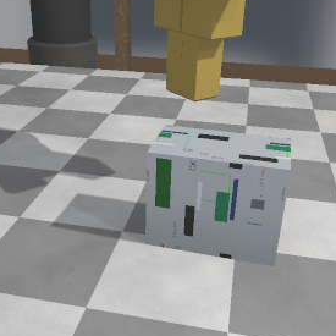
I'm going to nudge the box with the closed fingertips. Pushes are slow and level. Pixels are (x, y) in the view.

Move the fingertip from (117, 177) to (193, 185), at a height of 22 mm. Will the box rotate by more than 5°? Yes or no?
Yes
